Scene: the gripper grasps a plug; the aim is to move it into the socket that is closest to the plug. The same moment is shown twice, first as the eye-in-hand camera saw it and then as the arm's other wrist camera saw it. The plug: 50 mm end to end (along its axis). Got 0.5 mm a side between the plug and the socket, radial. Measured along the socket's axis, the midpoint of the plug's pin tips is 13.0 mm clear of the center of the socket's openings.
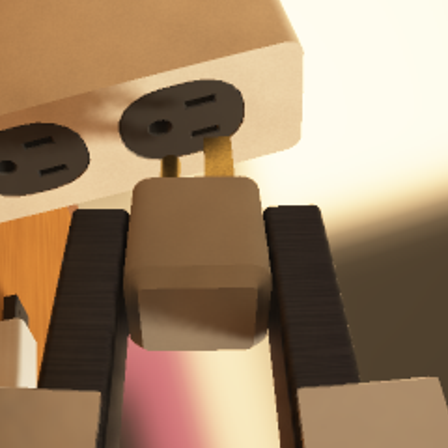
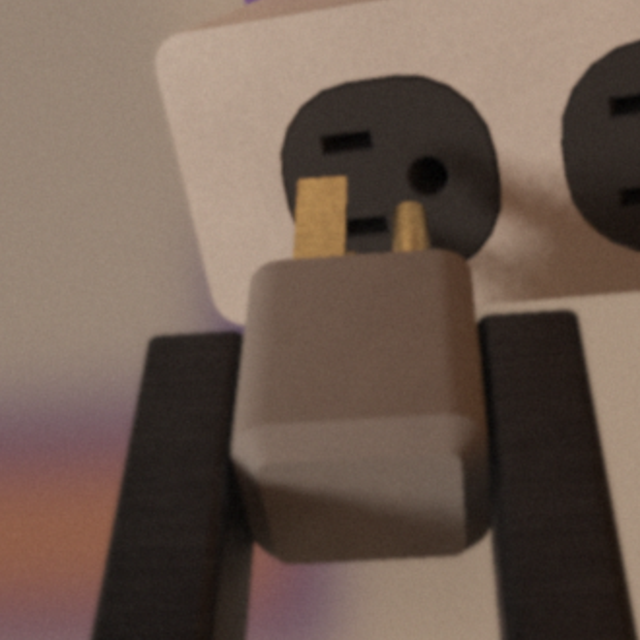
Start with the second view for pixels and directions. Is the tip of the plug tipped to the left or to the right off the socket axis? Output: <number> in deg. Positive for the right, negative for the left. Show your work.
Tip at (366, 216)
30 mm back along its center line: (365, 375)
If it were straight, that would be at (301, 296)
The difference has a component of 57.3 px to the right
At about 8.48 px/mm, that's 57.3 / 8.48 = 6.8 mm
Its rear end leans asin(6.8 / 30) = 13° that way, so its tip points to the left
Final answer: -13

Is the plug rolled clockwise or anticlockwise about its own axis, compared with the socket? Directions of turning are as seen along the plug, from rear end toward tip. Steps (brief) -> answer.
Across its tip, its midline runs from (305, 220) to (427, 212)
Matched to the socket, that would run from (307, 227) to (426, 205)
So it's rolled about 8° clockwise
Final answer: clockwise

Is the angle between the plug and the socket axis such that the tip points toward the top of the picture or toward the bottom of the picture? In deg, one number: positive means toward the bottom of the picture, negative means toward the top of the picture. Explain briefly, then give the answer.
Tip at (366, 216)
30 mm back along its center line: (365, 375)
If it were straight, that would be at (301, 296)
The difference has a component of 82.0 px toward the bottom of the picture
At about 8.02 px/mm, that's 82.0 / 8.02 = 10.2 mm
Its rear end leans asin(10.2 / 30) = 20° that way, so its tip points toward the top of the picture
Final answer: -20
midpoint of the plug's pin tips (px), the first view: (195, 161)
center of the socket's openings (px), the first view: (182, 122)
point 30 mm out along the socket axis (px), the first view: (211, 225)
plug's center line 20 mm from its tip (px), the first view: (196, 215)
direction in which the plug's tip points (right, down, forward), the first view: [0.01, -0.53, 0.84]
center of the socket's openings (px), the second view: (389, 181)
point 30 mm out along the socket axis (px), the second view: (333, 249)
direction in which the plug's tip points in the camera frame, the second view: [0.00, -0.70, 0.71]
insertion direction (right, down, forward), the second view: [0.24, -0.41, 0.88]
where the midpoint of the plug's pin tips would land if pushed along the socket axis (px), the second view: (388, 189)
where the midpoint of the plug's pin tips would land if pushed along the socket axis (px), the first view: (183, 119)
